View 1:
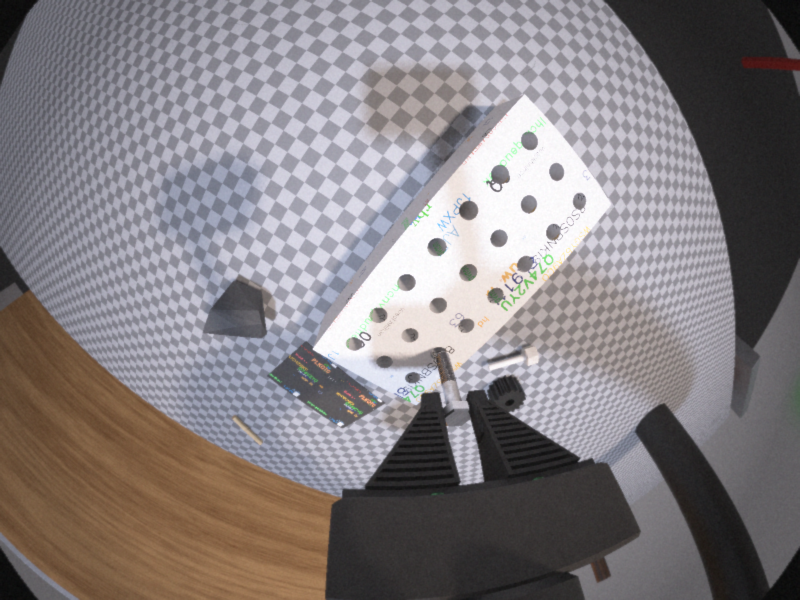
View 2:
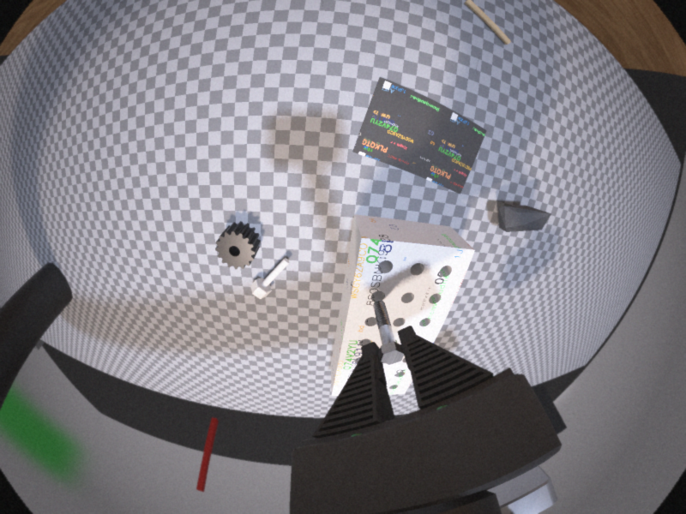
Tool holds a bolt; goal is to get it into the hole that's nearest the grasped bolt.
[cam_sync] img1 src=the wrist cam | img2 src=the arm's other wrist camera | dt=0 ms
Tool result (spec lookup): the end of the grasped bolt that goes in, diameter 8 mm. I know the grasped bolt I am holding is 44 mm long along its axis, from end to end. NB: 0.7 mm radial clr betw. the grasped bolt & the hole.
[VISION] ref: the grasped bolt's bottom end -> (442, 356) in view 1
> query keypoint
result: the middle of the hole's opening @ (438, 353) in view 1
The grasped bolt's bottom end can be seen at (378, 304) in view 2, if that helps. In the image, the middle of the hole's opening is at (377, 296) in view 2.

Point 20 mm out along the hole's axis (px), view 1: (444, 376)
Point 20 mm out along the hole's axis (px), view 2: (383, 317)
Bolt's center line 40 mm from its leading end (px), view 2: (390, 351)
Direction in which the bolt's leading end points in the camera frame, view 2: [-0.05, -0.48, 0.88]
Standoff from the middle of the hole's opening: 5.4 mm
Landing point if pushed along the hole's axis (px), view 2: (377, 299)
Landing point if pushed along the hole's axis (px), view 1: (440, 350)
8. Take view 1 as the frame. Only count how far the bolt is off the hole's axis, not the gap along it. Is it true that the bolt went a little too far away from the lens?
No
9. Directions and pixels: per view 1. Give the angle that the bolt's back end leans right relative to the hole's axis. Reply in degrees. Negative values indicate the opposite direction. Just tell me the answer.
0
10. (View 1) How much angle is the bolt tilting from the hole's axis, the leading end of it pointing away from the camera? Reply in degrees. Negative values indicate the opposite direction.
-1
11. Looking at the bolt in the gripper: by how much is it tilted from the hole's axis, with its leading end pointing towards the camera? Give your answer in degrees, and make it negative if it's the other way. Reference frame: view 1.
1
